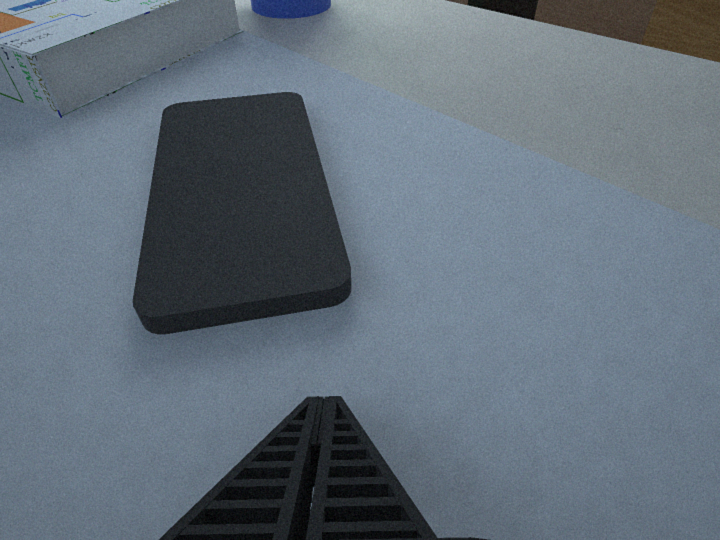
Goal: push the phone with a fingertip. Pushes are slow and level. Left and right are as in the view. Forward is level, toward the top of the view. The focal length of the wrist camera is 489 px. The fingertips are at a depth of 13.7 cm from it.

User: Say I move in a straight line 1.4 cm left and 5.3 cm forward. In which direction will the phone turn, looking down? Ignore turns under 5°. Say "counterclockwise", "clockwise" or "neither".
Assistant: neither

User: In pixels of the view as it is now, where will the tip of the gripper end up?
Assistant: (293, 278)
